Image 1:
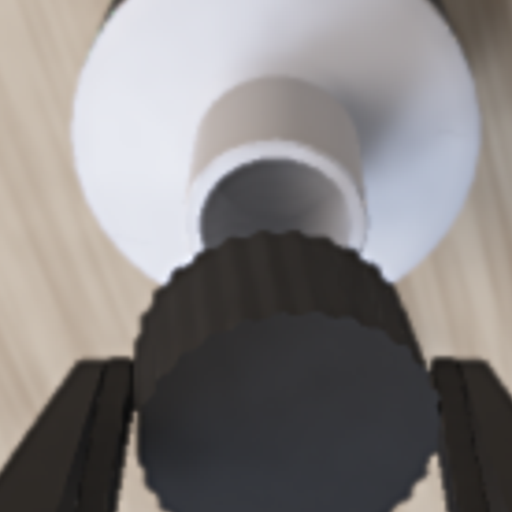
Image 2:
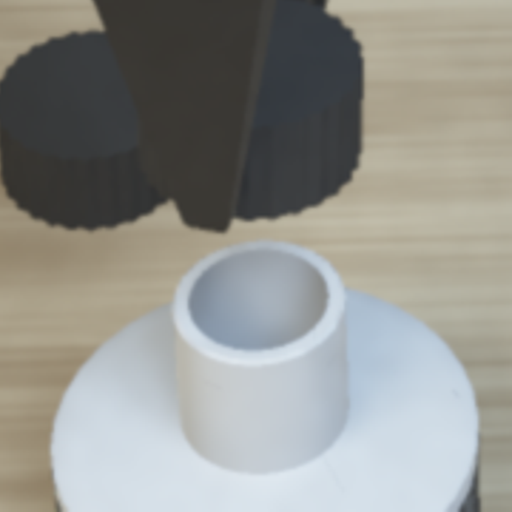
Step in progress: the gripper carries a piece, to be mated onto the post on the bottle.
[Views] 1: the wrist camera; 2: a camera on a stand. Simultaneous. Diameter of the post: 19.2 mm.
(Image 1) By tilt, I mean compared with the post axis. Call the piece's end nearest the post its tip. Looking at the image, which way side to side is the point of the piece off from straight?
Left

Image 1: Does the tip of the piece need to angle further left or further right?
Further right
